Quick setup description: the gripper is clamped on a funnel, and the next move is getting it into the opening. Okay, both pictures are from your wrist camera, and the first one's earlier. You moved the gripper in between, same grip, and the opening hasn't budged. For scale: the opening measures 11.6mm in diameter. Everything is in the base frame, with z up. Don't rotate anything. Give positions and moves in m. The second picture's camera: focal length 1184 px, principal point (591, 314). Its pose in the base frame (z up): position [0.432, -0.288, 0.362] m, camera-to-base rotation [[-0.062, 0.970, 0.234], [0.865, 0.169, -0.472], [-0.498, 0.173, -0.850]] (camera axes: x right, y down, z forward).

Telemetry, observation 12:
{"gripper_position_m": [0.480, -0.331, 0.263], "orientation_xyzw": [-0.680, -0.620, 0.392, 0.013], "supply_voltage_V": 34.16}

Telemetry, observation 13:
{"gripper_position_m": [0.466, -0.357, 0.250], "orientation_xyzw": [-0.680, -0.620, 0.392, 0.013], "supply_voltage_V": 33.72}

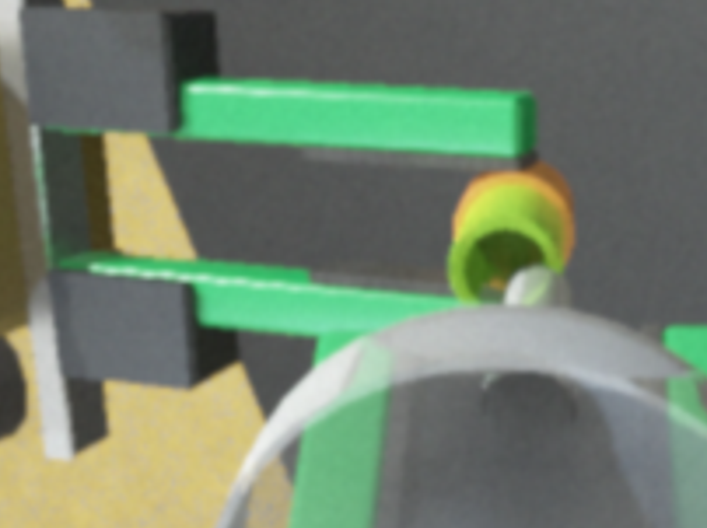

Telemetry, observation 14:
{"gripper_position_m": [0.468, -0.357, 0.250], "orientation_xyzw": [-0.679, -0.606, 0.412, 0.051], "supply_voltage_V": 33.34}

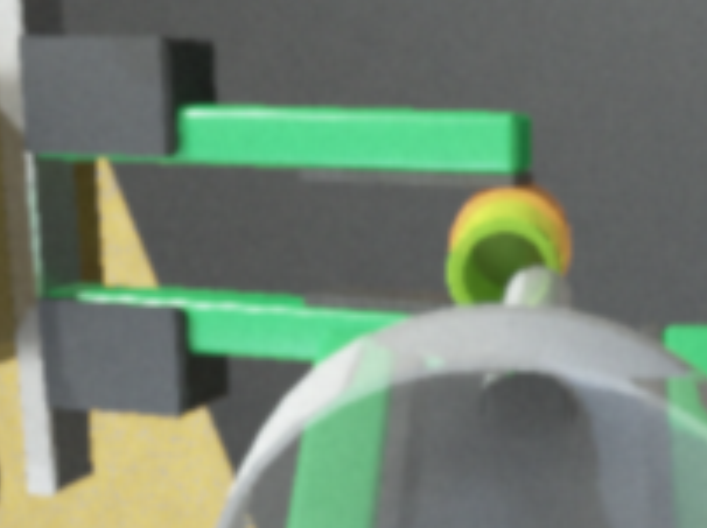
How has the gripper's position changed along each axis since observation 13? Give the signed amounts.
[0.002, 0.000, 0.000]
